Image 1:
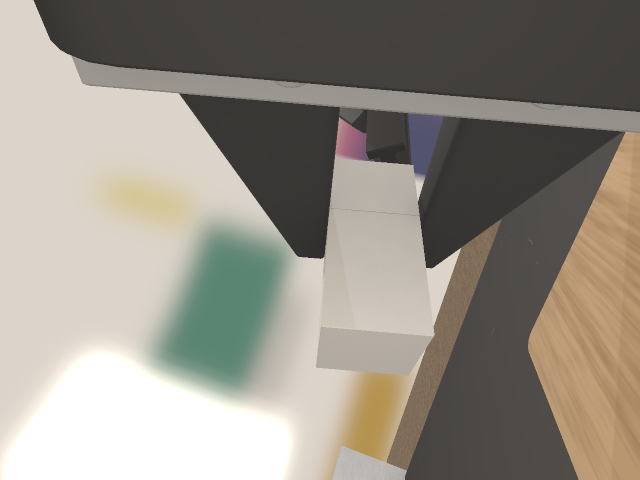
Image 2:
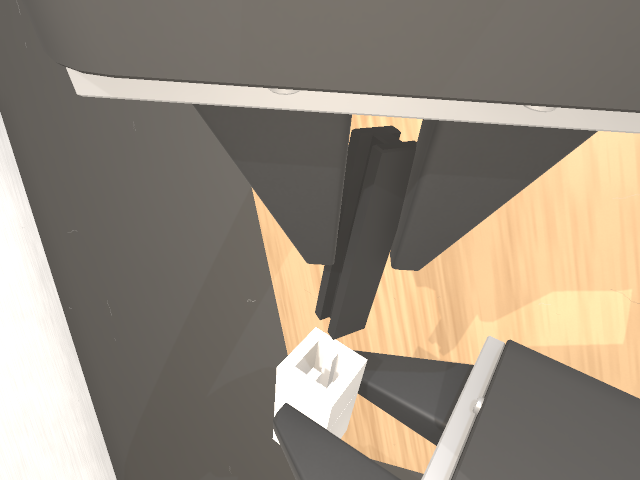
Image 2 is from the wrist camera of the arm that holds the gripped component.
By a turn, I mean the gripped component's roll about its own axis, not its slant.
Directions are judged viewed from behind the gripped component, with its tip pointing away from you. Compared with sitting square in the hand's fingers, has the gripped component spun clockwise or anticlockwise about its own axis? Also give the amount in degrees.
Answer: Anticlockwise, 31 degrees

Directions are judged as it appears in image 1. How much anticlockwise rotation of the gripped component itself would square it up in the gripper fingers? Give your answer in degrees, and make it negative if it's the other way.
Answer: 31

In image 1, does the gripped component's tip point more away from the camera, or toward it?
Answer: Toward
